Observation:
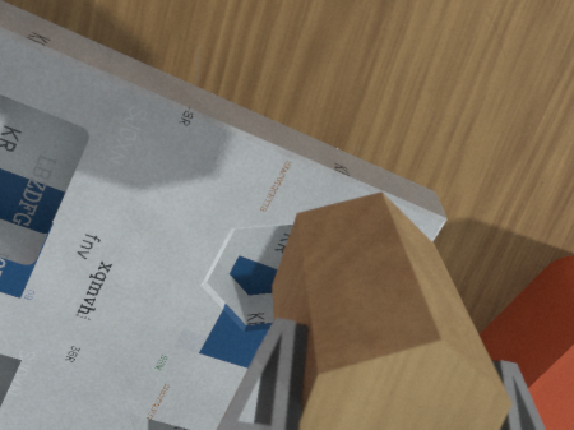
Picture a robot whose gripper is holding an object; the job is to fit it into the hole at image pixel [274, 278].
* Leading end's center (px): (354, 264)
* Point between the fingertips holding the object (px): (388, 357)
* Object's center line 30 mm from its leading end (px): (385, 386)
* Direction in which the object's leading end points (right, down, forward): [-0.19, -0.35, 0.92]
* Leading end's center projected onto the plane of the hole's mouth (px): (341, 189)
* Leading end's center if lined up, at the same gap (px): (273, 368)
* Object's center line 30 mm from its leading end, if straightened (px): (376, 393)
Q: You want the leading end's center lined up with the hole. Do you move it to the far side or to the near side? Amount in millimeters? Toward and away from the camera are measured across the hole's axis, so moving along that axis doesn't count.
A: Far side, 21.3 mm
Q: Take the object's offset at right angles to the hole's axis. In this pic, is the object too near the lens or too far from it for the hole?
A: Too near
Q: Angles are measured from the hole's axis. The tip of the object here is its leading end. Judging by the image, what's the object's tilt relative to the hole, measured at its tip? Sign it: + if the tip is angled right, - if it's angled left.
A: -2°
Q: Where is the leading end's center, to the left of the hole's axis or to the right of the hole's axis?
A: Right
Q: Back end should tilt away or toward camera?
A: away
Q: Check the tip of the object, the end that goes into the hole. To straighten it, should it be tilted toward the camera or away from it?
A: Toward the camera
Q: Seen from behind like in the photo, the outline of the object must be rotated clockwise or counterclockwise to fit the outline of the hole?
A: clockwise
